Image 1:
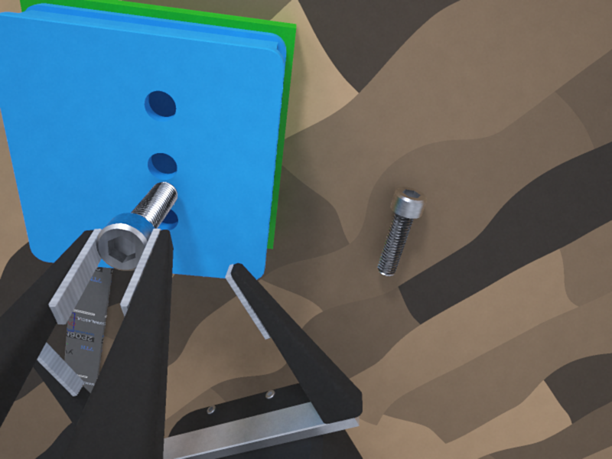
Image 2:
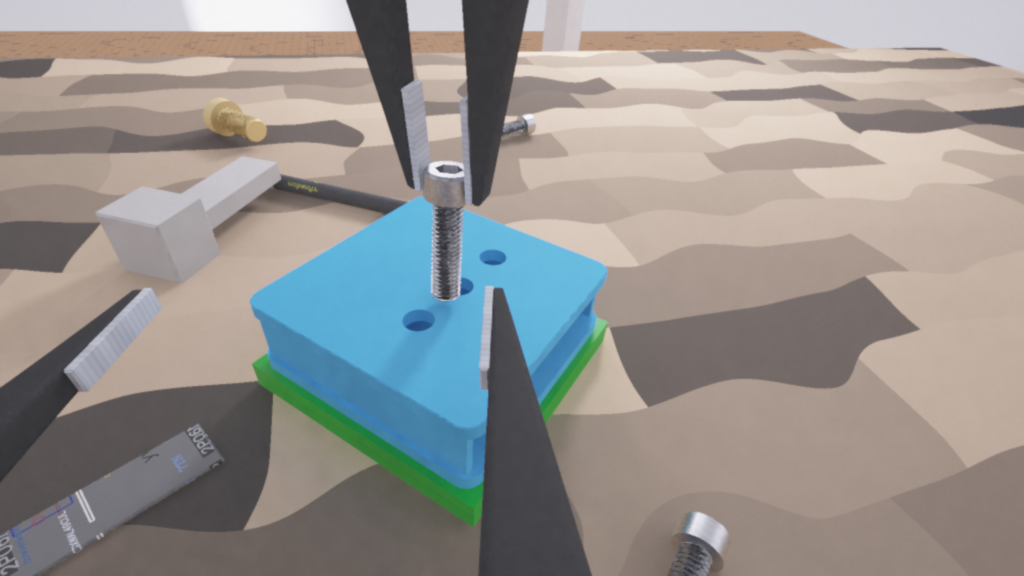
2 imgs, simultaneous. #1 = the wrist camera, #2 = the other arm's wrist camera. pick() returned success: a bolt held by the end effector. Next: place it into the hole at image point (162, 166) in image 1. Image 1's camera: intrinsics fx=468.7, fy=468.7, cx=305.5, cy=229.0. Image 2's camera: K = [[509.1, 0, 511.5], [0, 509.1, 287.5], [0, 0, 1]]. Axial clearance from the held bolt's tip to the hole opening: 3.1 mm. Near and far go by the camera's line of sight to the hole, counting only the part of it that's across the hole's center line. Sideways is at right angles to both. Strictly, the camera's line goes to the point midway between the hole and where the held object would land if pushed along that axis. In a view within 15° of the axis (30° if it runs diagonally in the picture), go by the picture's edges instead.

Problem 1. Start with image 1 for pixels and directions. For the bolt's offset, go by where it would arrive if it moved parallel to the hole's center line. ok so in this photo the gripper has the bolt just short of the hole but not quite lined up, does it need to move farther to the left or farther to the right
farther to the left
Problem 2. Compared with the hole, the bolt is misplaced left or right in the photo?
Right
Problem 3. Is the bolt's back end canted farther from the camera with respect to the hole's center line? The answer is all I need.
no
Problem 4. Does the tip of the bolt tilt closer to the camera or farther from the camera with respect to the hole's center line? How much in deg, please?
5° farther
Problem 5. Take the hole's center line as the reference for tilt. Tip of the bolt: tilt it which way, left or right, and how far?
4° to the left
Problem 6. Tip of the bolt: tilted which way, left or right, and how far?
4° to the right
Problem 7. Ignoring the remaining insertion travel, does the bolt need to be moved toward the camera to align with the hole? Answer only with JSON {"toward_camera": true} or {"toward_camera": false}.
{"toward_camera": true}
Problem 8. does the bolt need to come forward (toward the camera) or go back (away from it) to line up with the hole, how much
forward, 8 mm
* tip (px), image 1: (164, 193)
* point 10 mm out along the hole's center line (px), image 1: (155, 177)
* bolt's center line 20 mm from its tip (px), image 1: (148, 214)
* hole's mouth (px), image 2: (458, 286)
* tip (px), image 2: (445, 294)
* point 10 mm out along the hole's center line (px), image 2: (458, 264)
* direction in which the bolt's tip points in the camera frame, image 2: [-0.09, 0.84, 0.54]
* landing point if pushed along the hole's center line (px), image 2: (445, 301)
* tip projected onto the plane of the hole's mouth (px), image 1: (166, 190)
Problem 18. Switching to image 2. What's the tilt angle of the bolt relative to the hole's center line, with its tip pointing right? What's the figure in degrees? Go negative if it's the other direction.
-2
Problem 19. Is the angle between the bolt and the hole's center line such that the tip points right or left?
left
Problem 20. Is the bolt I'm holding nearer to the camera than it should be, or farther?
It's nearer than it should be.
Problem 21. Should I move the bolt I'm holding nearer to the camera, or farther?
I should move it farther.
